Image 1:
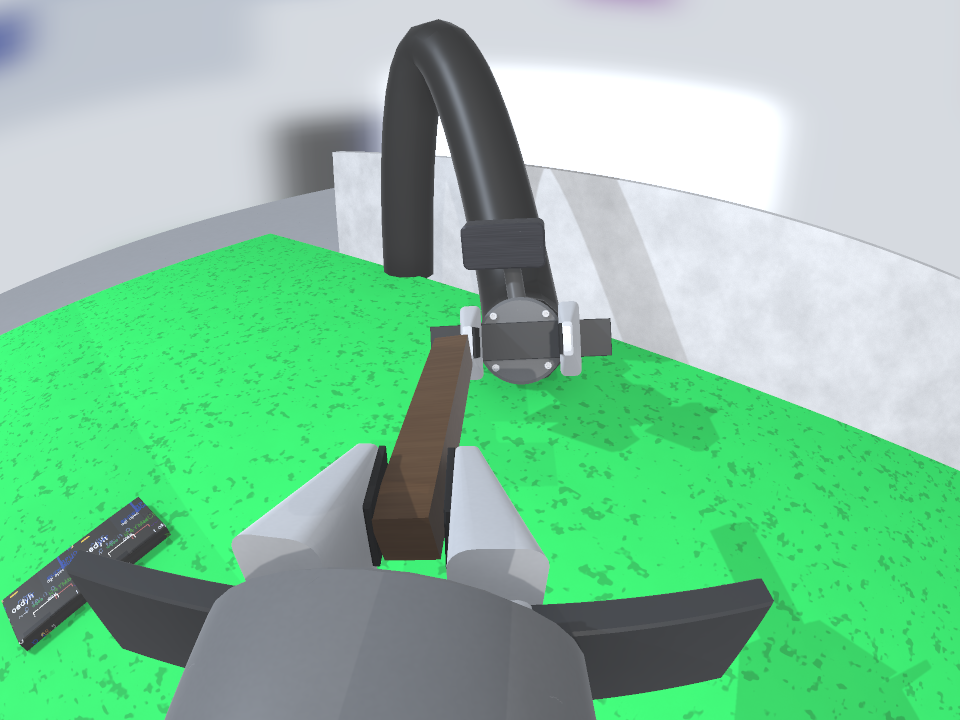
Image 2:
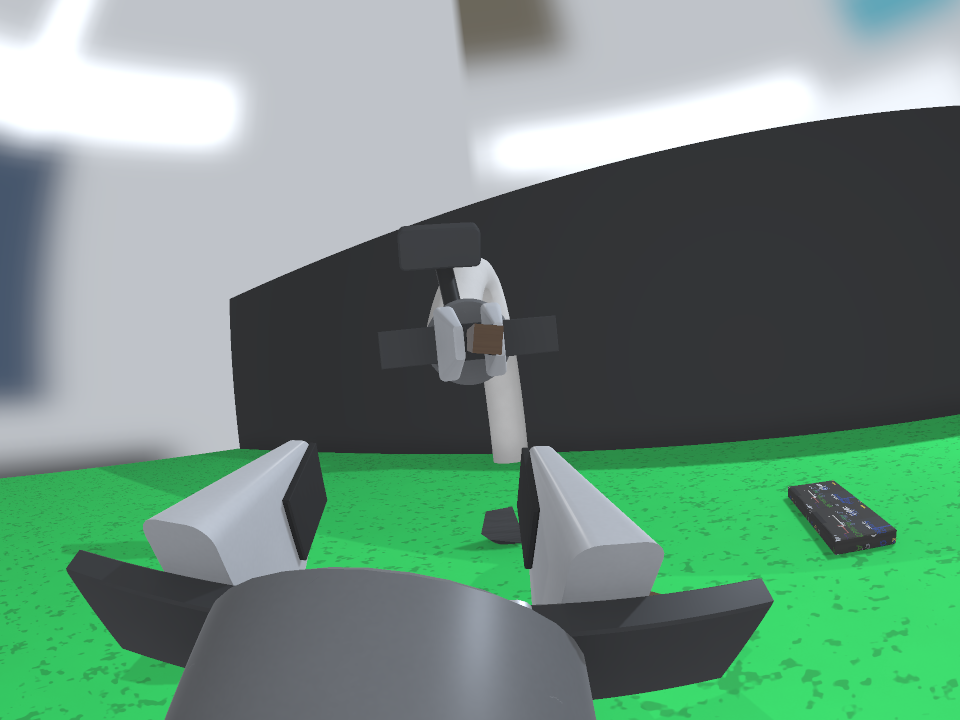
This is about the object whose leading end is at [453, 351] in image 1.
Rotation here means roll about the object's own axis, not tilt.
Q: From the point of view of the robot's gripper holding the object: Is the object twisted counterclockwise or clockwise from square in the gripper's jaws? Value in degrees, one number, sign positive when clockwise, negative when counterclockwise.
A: -10
